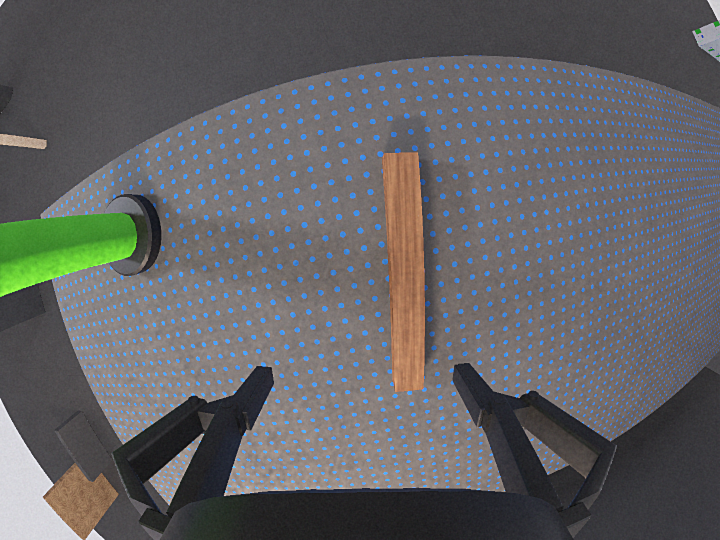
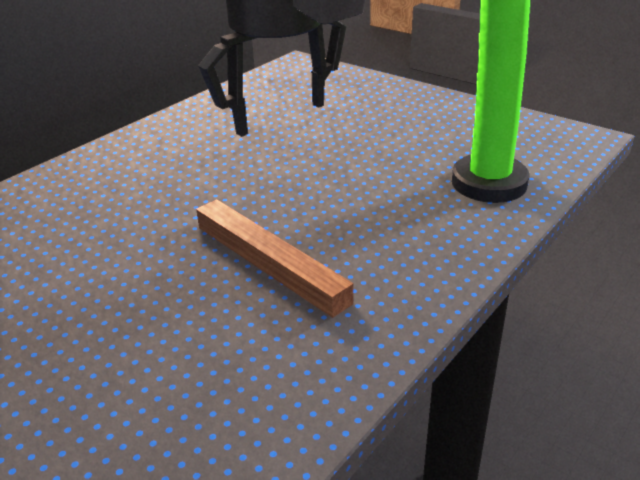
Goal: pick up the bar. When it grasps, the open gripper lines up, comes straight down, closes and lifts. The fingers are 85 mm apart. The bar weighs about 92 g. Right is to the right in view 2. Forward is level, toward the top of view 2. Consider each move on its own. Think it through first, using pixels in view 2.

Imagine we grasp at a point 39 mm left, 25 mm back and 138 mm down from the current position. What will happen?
Open fingertips: (217, 267) and (283, 235)
Their height above the table: 7 mm
Way in: clear.
The fingers overlap it by 19 mm from their tips.
Width at the pads: 28 mm
Once gripped, the pads press on it about 5° from head-on.
Weight: about 92 g
Center of mass: (269, 253), 23 mm horizontally from the middle of where it's gripped
The pads can hold that.
Answer: It's held firmly, and lifts cleanly.

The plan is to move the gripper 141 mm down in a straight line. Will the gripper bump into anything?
Path of the gripper's tip: (281, 119) to (289, 239)
Height above the table: 144 mm to 3 mm
After 119 mm, a finger hits the bar at (253, 236).
Answer: Yes

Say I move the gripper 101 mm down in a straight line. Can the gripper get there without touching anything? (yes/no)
Path of the gripper's tip: (281, 119) to (287, 207)
Height above the table: 144 mm to 44 mm
Nothing is in the way.
Answer: yes

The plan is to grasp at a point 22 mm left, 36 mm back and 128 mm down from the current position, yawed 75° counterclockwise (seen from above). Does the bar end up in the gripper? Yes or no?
Open fingertips: (250, 229) and (282, 272)
Their height above the table: 16 mm
Way in: a finger hits the bar at (251, 220).
Answer: No

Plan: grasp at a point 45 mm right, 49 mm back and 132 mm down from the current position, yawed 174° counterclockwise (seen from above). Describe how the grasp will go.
Open fingertips: (295, 274) and (364, 244)
Their height above the table: 12 mm
Way in: a finger hits the bar at (292, 261).
Answer: A finger hits the bar on the way in.
